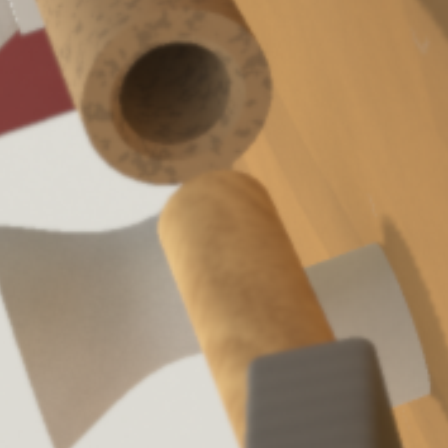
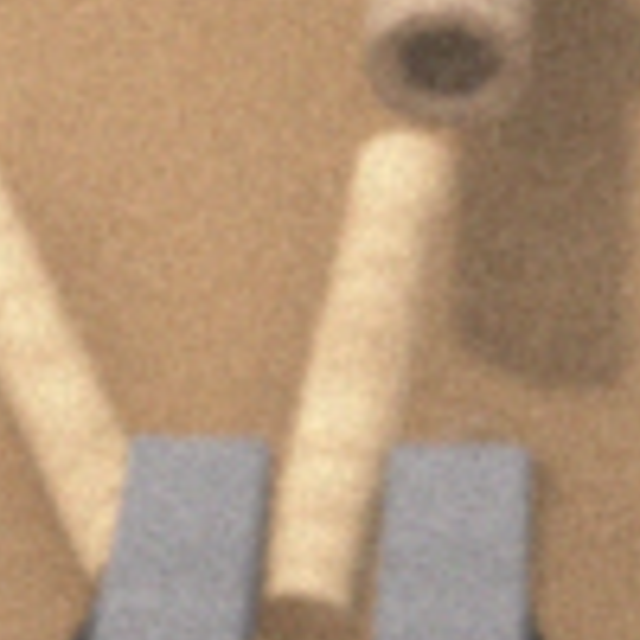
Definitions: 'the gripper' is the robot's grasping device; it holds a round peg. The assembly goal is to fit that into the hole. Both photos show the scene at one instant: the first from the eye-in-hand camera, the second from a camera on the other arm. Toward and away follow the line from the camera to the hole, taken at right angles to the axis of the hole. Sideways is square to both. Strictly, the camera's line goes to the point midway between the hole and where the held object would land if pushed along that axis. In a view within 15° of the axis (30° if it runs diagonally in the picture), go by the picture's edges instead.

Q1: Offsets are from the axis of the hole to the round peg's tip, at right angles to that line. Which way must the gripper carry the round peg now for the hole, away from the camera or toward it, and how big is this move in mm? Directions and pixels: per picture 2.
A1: Away from the camera, 0.7 mm.
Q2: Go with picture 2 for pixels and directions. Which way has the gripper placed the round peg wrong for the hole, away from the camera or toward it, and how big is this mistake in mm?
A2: Toward the camera, 0.7 mm.
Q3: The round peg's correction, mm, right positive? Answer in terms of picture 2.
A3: 3.0 mm
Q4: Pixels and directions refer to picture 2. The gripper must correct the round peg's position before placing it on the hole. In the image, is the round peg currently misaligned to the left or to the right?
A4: To the left
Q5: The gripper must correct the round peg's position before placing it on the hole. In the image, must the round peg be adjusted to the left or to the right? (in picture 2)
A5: To the right
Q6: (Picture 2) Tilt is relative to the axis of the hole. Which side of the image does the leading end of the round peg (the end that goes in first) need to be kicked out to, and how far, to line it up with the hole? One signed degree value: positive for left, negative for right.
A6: 7°
